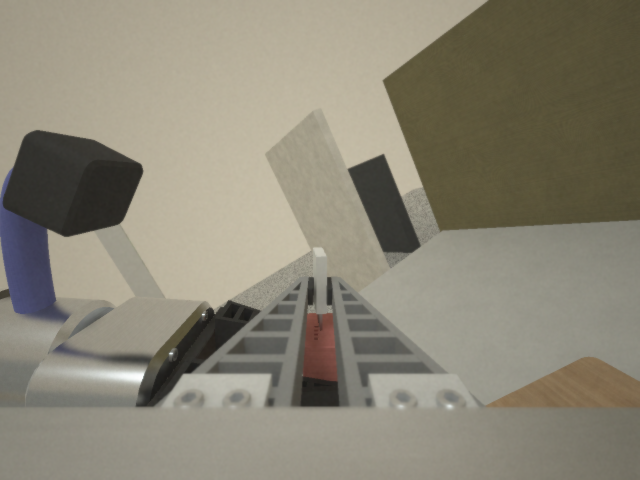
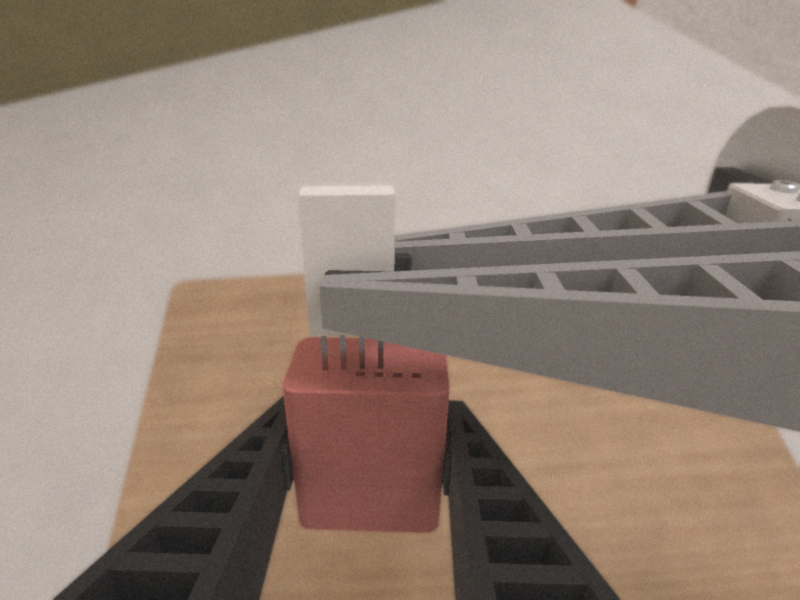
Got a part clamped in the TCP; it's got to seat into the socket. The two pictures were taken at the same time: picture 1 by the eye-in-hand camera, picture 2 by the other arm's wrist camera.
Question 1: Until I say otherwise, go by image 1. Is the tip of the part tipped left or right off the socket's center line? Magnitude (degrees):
0 deg
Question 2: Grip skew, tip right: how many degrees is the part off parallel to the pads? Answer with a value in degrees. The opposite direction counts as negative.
0
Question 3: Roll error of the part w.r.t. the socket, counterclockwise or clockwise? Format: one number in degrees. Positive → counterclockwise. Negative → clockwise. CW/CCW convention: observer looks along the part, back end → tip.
+6
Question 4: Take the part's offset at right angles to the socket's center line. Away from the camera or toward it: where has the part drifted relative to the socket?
Away from it
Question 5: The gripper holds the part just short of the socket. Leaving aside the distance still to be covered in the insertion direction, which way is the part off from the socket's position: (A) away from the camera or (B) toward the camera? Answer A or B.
A
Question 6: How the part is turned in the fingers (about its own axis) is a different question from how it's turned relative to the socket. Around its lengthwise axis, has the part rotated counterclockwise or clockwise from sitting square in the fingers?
counterclockwise
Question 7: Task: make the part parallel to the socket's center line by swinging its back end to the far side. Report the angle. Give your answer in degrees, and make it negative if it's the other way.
0
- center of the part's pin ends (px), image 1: [319, 324]
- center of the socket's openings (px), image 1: [316, 332]
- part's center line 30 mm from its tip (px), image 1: [319, 261]
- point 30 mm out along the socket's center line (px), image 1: [316, 266]
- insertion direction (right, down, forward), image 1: [0.00, 0.98, 0.21]
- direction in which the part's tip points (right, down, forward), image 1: [0.00, 0.98, 0.21]
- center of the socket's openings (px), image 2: [388, 373]
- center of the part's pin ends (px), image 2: [353, 367]
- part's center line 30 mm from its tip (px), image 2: [347, 218]
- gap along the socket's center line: 0.0001 m
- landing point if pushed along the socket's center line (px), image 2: [353, 368]
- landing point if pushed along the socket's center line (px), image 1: [319, 324]
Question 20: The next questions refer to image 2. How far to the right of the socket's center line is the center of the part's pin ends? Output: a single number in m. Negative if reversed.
-0.0067
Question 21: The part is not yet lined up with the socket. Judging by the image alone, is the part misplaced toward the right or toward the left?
Toward the left
